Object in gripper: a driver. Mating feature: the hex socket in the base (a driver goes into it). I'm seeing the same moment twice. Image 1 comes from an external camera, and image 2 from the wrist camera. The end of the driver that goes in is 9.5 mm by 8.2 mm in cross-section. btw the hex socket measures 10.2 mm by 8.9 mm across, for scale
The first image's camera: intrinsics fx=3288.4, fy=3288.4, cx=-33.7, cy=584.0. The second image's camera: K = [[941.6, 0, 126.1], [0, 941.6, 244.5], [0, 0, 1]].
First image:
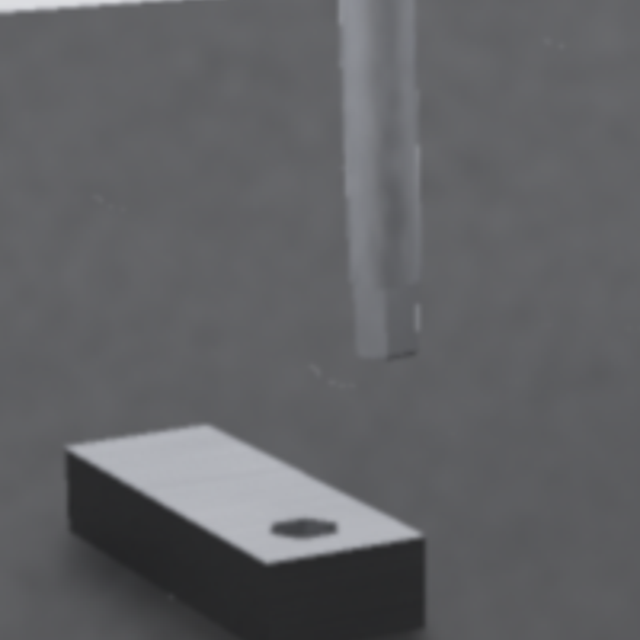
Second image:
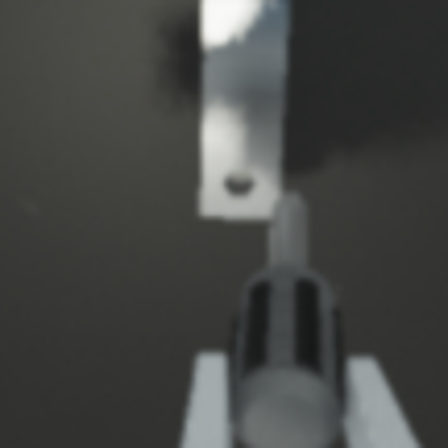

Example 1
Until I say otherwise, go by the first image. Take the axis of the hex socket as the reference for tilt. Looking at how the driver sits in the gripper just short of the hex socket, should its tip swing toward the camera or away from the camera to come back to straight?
Its tip should swing 4.6° toward the camera.
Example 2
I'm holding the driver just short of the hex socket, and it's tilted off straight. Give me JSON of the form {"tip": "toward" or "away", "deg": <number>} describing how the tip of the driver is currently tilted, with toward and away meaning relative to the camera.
{"tip": "away", "deg": 4.6}
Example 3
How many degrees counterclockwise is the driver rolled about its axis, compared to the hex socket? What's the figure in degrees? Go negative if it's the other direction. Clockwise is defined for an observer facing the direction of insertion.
0.0
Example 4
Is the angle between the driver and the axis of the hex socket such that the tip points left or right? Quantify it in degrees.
right, 1.3 deg
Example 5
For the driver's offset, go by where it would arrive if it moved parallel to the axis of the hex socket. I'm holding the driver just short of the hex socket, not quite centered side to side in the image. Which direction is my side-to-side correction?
Leftward.
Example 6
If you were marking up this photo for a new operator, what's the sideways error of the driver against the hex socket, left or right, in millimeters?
Right, 11.4 mm
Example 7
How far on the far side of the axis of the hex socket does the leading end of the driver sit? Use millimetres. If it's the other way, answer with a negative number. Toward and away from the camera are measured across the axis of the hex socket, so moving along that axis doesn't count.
+7.9
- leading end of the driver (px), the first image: [388, 350]
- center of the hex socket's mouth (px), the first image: [304, 528]
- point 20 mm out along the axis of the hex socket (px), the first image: [301, 382]
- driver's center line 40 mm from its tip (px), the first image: [378, 53]
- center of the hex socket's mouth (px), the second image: [239, 183]
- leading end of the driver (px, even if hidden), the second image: [289, 205]
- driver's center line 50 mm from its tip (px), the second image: [287, 294]
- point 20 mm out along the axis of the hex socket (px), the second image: [239, 207]
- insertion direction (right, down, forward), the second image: [0.11, -0.39, 0.91]
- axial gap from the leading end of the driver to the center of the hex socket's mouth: 22.1 mm
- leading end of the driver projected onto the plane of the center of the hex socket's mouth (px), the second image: [285, 178]
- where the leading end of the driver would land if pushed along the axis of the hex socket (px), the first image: [389, 510]
